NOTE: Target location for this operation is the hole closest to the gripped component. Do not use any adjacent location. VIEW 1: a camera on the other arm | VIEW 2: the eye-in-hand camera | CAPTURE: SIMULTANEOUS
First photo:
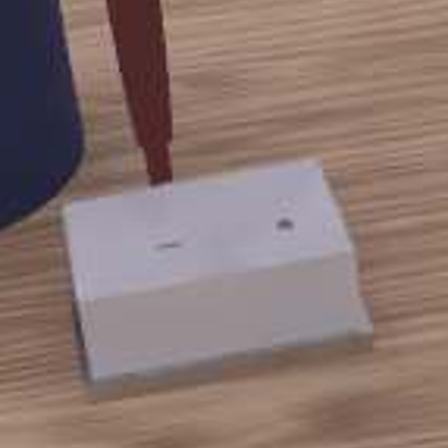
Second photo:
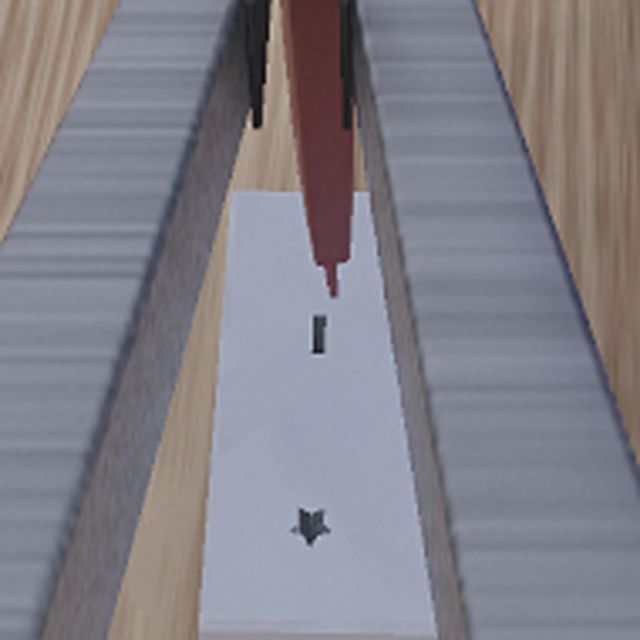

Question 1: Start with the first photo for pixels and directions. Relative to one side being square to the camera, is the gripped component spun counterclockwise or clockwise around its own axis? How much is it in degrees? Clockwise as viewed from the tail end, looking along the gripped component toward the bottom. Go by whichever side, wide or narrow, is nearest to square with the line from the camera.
Can't tell exactly from this view: probably between 12.0 degrees clockwise and 43.0 degrees counterclockwise. I'd look again from closer, or from another side.

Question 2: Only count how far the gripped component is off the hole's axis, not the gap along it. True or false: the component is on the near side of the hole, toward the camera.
False

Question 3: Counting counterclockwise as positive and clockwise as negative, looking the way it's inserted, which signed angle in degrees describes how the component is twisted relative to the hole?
12.1°

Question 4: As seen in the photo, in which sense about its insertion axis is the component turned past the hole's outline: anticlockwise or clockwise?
anticlockwise

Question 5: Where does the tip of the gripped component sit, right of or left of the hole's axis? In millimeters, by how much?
Right, 0.2 mm
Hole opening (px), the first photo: (169, 245)
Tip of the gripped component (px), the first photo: (161, 182)
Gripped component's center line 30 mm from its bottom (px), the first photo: (134, 8)
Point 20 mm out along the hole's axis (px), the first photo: (152, 136)
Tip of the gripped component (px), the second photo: (330, 280)
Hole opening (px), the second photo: (319, 334)
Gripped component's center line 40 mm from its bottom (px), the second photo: (315, 17)
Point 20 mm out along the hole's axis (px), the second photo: (311, 225)
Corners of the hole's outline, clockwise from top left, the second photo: (314, 314), (326, 314), (324, 354), (312, 353)
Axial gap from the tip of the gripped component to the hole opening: 10.8 mm
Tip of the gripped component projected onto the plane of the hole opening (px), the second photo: (334, 337)
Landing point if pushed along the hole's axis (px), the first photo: (170, 240)
